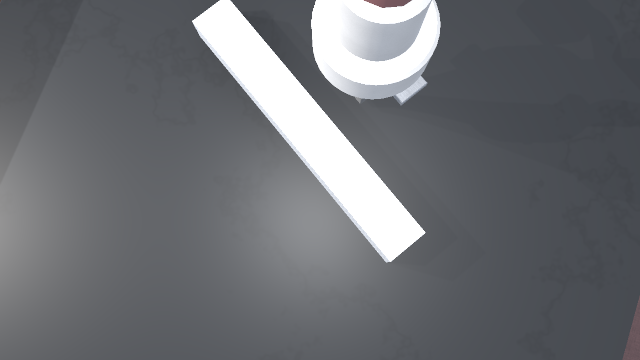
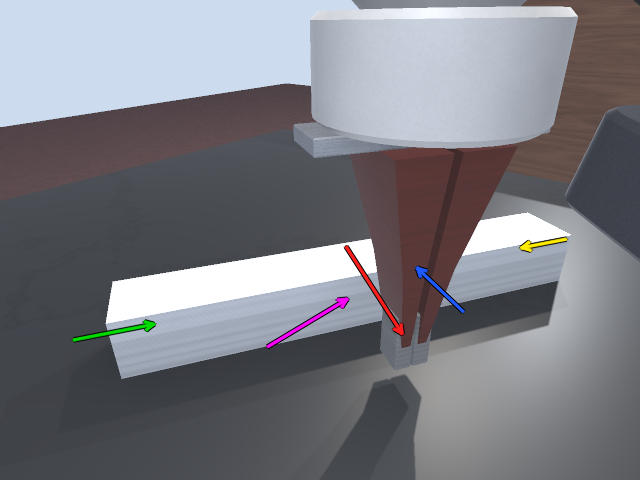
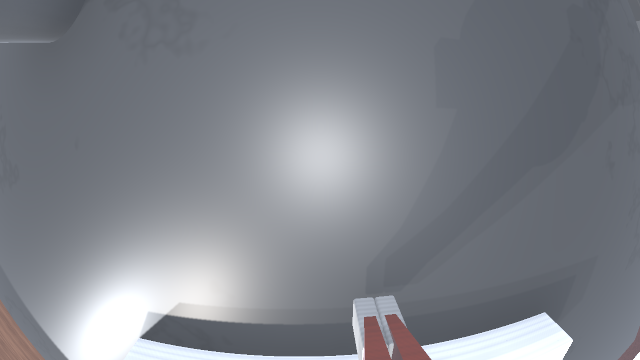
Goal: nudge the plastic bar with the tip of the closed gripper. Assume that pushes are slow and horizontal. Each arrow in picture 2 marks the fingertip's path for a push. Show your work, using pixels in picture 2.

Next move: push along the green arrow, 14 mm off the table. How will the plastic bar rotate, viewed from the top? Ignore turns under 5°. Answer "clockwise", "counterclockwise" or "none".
Center of mass: (360, 281)
Path: (74, 339) to (153, 324)
The line of the push goes through the center of mass.
That leaves almost no lever to turn it.
Answer: none
